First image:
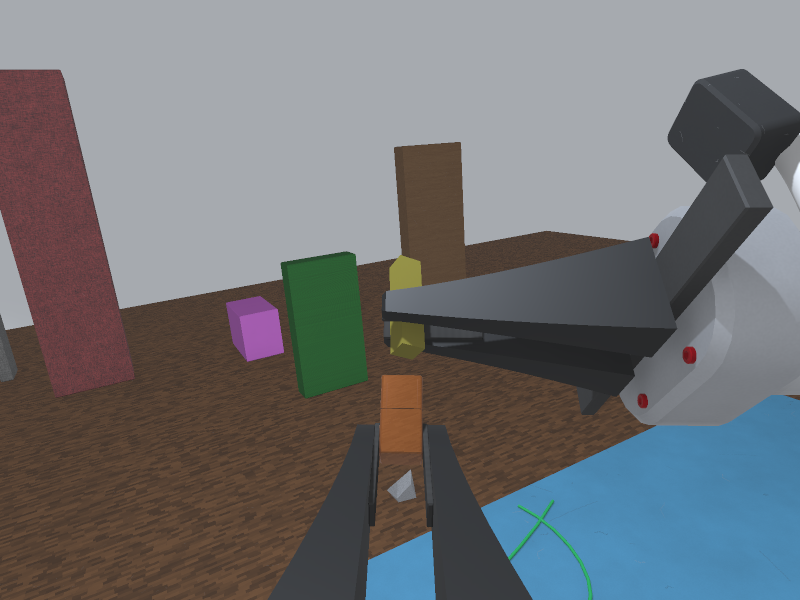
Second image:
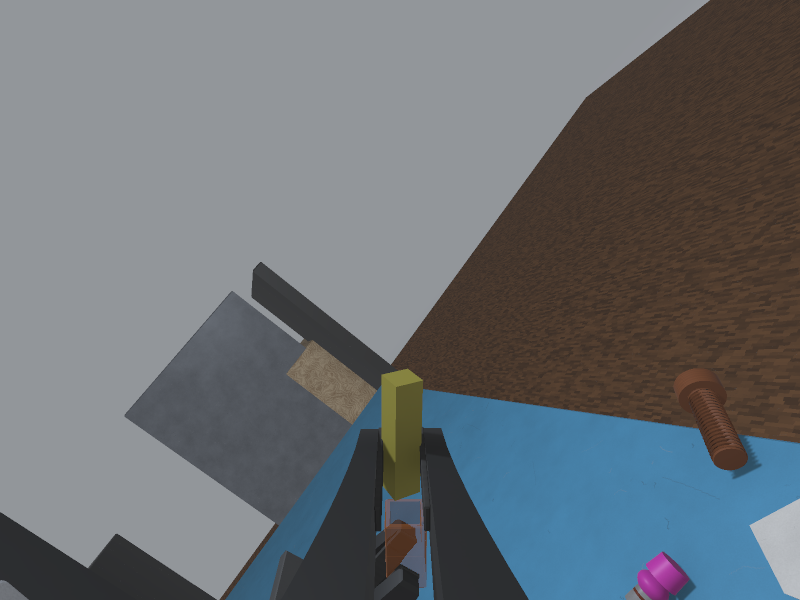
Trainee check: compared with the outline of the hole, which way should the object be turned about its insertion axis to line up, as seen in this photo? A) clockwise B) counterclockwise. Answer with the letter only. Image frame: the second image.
A

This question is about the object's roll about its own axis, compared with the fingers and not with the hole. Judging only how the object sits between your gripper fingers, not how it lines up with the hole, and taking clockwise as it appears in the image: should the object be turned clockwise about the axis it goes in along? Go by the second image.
Yes

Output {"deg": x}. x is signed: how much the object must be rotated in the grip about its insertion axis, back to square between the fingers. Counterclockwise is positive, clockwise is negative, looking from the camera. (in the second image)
{"deg": -29}

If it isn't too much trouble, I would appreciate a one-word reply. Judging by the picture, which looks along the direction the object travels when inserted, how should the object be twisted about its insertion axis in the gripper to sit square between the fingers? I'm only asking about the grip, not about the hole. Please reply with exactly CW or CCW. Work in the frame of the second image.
CW

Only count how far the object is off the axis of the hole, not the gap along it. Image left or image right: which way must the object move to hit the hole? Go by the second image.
Image right

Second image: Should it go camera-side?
No.

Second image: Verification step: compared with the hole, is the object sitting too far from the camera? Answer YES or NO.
NO

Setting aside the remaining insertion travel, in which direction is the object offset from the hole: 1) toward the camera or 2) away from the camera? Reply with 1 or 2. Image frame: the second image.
1

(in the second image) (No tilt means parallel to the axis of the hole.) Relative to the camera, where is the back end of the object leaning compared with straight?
Away from the camera

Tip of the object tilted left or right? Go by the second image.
Left

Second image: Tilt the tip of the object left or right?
Right
